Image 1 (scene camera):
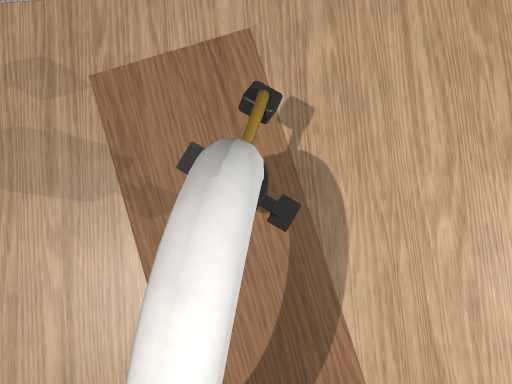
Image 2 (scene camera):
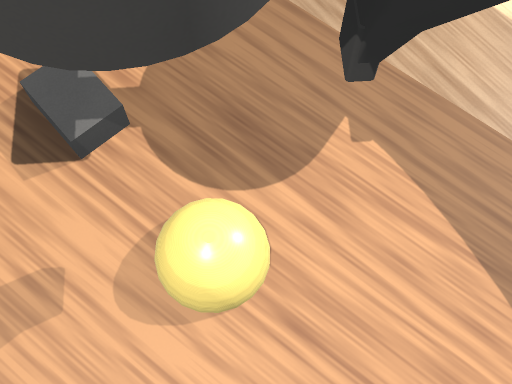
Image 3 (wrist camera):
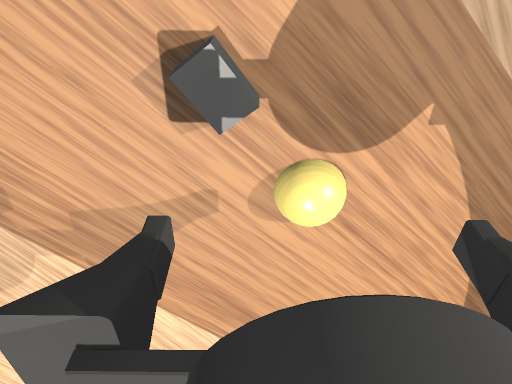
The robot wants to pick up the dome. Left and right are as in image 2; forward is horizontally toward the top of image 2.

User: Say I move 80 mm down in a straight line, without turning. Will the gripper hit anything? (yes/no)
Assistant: yes
